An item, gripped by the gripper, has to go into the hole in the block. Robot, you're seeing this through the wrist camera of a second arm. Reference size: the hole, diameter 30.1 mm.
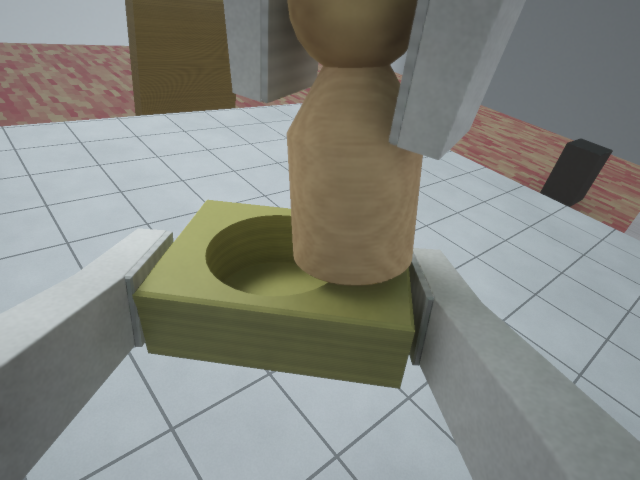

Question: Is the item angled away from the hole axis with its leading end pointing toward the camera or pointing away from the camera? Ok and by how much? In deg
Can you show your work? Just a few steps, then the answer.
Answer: Leading end at (352, 254)
30 mm back along its center line: (355, 104)
If it were straight, that would be at (369, 108)
The difference has a component of 5.1 px away from the camera
At about 1.66 px/mm, that's 5.1 / 1.66 = 3.1 mm
Its back end leans asin(3.1 / 30) = 6° that way, so its leading end points toward the camera
Final answer: toward, 6 degrees

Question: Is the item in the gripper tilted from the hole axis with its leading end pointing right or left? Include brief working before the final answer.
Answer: Leading end at (352, 254)
30 mm back along its center line: (355, 104)
If it were straight, that would be at (369, 108)
The difference has a component of 12.5 px left
At about 5.84 px/mm, that's 12.5 / 5.84 = 2.1 mm
Its back end leans asin(2.1 / 30) = 4° that way, so its leading end points right
Final answer: right

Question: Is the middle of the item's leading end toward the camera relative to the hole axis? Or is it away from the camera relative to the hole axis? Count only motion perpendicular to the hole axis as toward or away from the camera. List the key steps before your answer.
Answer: Leading end at (352, 254), hole at (276, 249)
Gap along the axis ≈ 1.6 mm
Pushed straight in, it lands at (351, 260)
Its miss has a component of 6.5 px toward the camera
Scale that way ≈ 2.71 px/mm
Offset = 6.5 / 2.71 = 2.4 mm
Final answer: toward
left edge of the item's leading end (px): (296, 254)
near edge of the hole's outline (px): (268, 296)
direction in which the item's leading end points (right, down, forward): [0.02, 0.88, 0.47]
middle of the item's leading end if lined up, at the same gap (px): (276, 243)
